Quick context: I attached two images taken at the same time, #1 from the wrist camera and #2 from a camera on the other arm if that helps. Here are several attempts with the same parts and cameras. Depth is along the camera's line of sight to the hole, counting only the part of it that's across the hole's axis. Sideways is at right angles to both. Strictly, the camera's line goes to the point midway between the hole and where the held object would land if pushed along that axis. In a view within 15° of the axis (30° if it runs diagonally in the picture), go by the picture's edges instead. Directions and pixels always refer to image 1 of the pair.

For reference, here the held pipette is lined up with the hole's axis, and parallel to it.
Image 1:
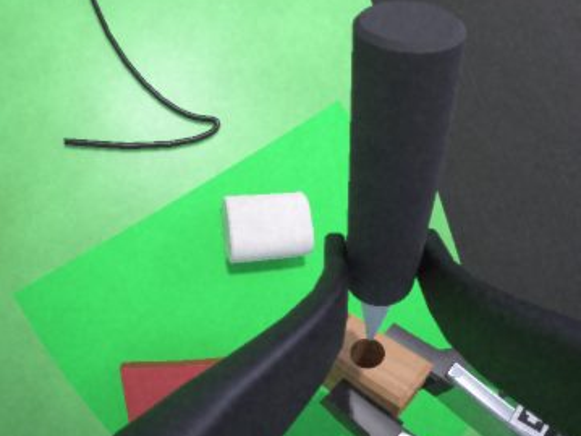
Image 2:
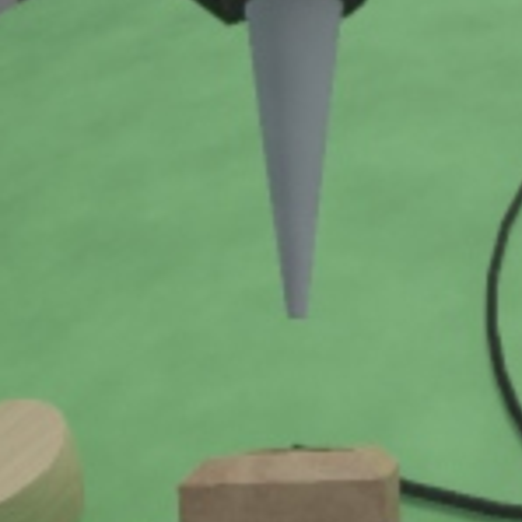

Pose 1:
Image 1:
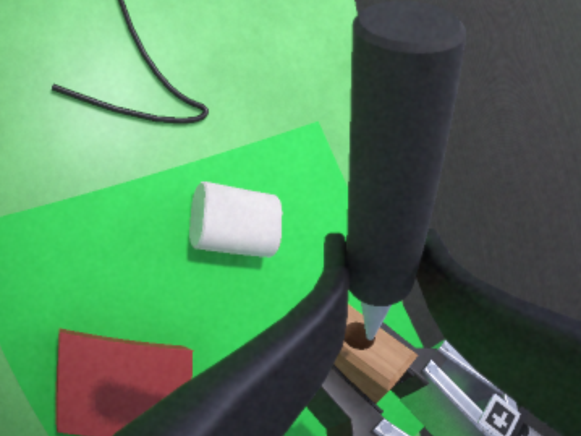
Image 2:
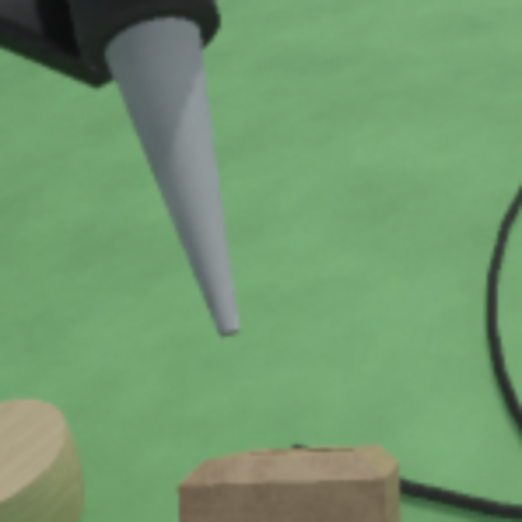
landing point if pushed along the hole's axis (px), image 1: [357, 355]
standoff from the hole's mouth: 13.4 mm

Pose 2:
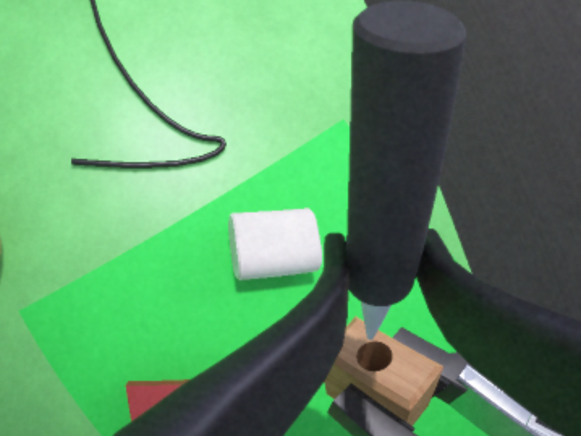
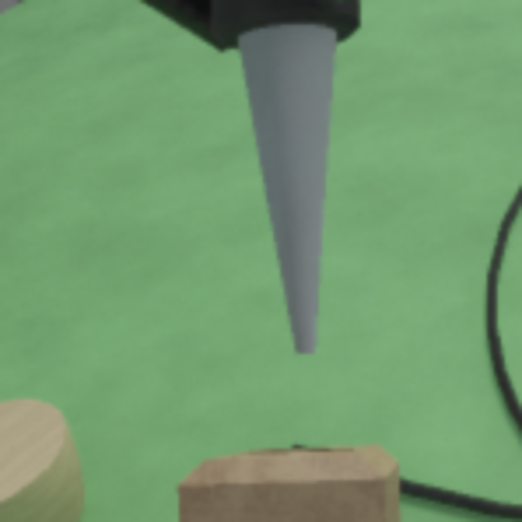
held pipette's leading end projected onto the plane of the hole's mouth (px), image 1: [369, 351]
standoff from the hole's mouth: 11.2 mm

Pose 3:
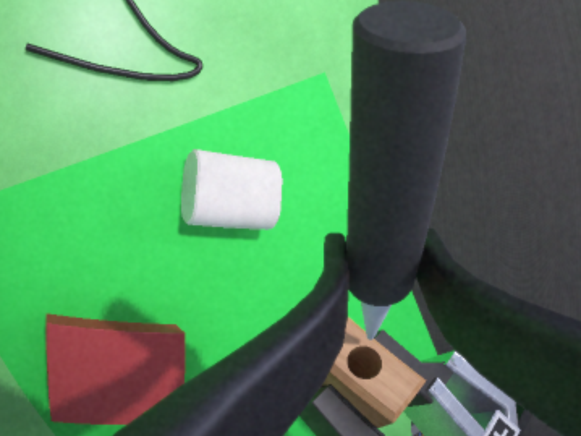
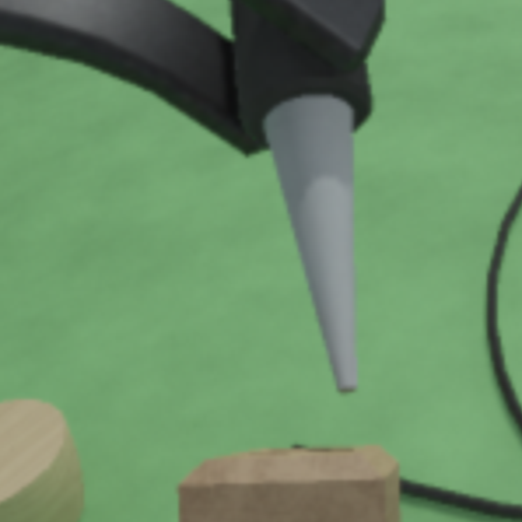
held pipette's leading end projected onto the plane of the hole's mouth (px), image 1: [362, 343]
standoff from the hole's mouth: 6.8 mm

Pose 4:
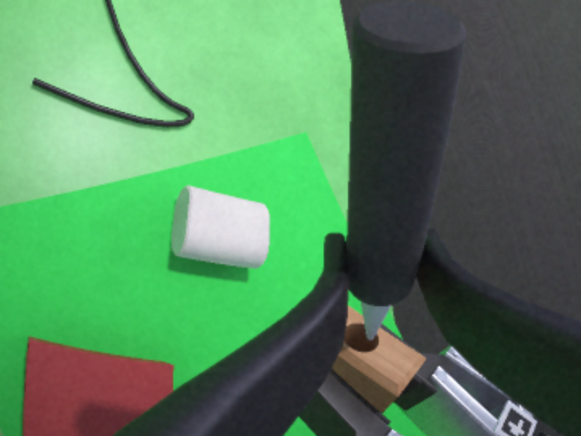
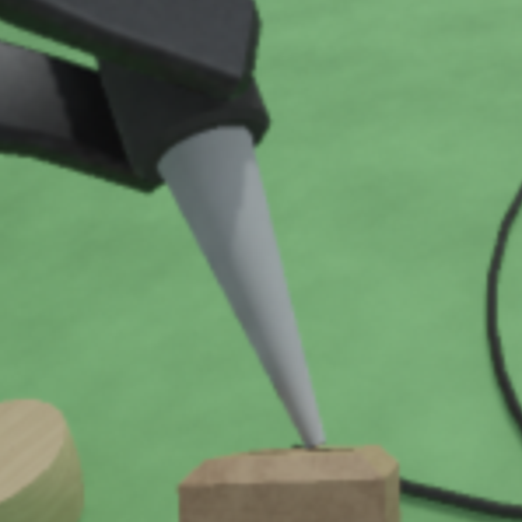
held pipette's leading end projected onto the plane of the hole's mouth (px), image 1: [369, 337]
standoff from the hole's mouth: 0.6 mm
